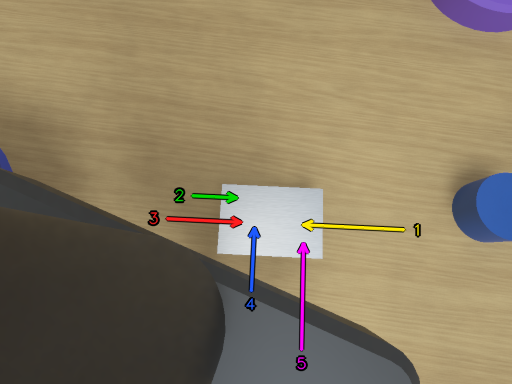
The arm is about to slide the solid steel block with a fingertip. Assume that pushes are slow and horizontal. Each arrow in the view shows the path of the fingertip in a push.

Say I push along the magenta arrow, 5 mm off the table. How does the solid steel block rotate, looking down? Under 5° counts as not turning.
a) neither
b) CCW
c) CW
b
